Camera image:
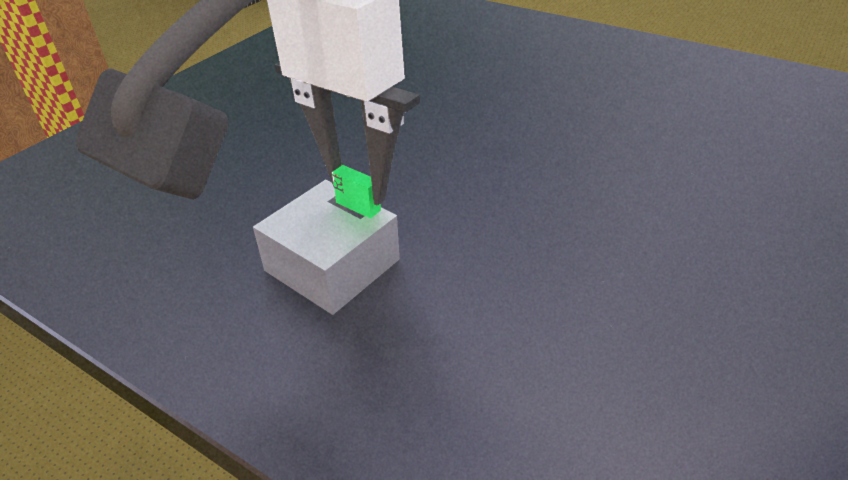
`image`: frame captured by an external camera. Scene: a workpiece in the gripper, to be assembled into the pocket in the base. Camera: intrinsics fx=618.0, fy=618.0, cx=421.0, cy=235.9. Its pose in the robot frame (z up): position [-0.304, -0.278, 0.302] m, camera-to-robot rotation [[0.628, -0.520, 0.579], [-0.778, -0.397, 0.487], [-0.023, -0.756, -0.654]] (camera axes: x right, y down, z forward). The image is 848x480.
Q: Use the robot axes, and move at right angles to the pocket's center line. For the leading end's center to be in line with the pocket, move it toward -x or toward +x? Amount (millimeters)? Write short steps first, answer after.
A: Move to the right ≈ -6.2 mm, along [0.74, -0.67, 0.00]
Move further from the camera ≈ 1.9 mm, along [0.67, 0.74, 0.00]
x: -6.2 × 0.74 + 1.9 × 0.67 = -3.3 mm
Answer: 3.3 mm -x
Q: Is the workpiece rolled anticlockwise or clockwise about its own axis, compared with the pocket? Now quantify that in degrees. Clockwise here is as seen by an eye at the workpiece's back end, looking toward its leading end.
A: 3° anticlockwise
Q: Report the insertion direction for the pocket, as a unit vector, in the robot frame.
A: [0.00, 0.00, -1.00]
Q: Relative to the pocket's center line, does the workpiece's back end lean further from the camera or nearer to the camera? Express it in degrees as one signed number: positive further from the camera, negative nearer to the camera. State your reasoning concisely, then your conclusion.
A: If it were straight, the workpiece would be seen about 52° from end-on
It's seen about 53° from end-on
Its back end leans 53 - 52 = 1° further from the camera, so its leading end points nearer to the camera
Answer: 1
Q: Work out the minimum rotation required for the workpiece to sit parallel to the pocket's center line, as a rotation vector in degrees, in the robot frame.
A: [0, 0, 0]
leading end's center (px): (358, 206)
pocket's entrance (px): (349, 206)
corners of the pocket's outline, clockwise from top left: (326, 201), (338, 193), (372, 210), (360, 219)
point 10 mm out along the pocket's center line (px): (347, 194)
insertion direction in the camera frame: [0.02, 0.76, 0.65]
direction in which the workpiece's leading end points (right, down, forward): [0.02, 0.76, 0.65]
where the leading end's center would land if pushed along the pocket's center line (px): (358, 206)
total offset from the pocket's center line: 6.5 mm
